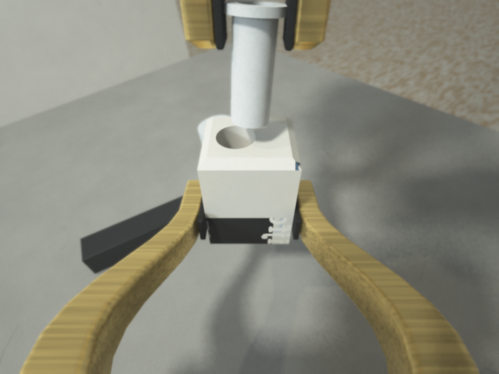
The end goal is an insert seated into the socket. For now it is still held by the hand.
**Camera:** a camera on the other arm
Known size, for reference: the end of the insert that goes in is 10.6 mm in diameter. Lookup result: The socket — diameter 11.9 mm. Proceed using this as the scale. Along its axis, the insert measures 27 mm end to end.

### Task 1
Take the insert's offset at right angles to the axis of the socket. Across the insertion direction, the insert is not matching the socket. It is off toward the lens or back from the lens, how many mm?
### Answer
Toward the lens, 1.5 mm.

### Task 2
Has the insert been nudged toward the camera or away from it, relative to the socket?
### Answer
Toward it

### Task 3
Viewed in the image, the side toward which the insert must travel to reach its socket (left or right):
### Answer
Left

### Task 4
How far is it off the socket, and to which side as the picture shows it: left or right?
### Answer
4.2 mm to the right

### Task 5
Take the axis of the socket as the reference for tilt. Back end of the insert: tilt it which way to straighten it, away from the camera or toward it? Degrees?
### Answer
Toward the camera, 8°

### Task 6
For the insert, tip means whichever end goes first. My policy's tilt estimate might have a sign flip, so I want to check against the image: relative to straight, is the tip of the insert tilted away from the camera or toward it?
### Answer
The tip is tilted toward the camera.

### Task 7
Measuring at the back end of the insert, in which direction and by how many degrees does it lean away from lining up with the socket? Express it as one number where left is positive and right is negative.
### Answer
-3°

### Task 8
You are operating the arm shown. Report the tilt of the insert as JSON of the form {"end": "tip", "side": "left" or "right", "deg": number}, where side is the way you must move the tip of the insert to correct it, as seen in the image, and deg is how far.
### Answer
{"end": "tip", "side": "right", "deg": 3}
